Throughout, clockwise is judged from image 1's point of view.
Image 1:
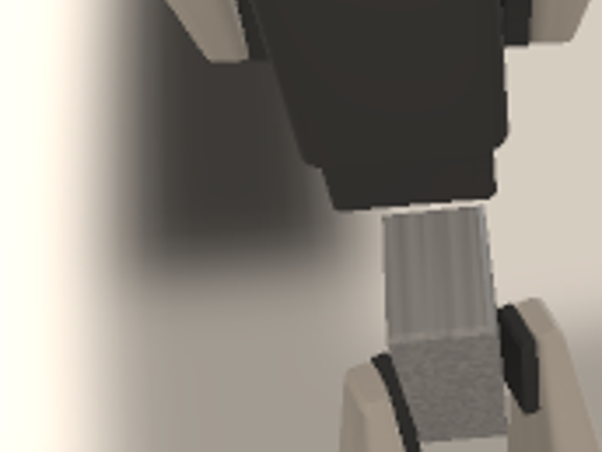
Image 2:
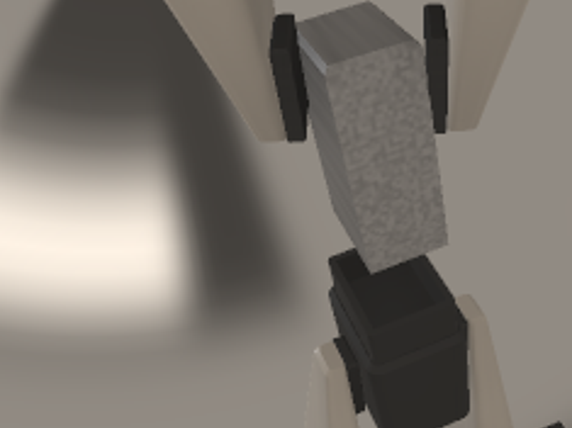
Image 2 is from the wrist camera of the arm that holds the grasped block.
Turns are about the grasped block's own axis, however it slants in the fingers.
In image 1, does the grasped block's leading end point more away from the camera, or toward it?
toward
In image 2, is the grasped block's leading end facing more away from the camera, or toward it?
away
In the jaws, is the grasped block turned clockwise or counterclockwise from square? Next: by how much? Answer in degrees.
21 deg clockwise
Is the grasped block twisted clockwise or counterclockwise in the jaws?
clockwise
